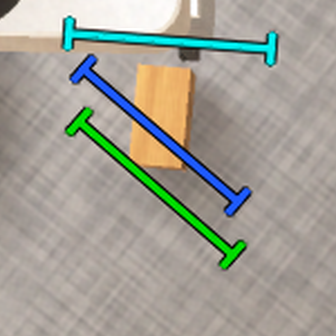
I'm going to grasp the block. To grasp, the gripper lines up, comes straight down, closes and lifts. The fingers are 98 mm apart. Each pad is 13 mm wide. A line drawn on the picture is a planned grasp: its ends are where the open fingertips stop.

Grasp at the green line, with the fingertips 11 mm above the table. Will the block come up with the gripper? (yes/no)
no
